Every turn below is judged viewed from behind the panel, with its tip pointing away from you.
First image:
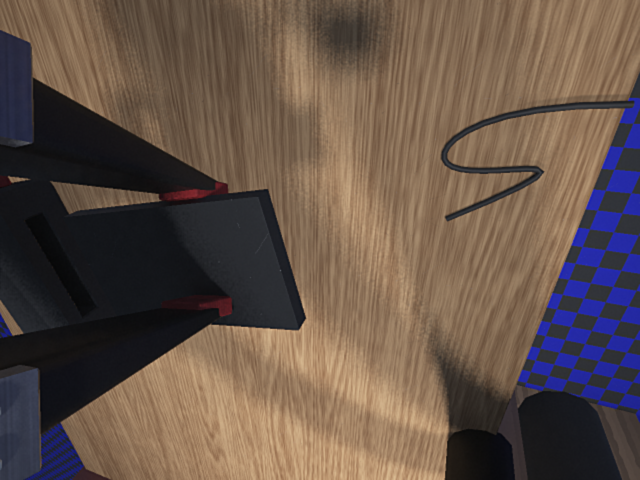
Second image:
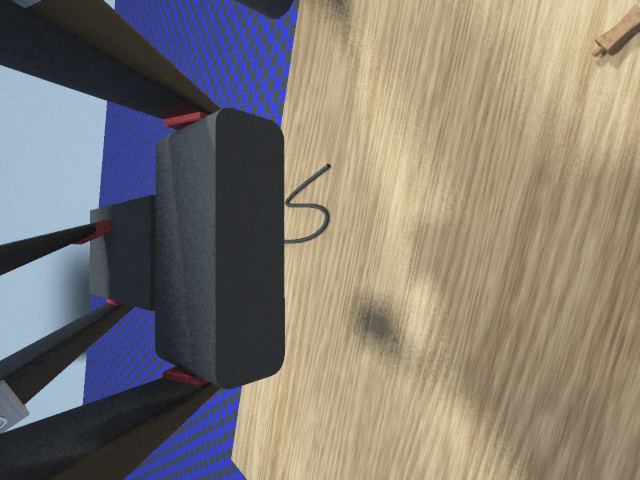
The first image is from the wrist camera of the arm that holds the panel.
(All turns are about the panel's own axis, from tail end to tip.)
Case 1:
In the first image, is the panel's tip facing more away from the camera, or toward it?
Away
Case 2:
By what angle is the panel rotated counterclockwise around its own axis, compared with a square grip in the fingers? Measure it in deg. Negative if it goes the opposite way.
27.4
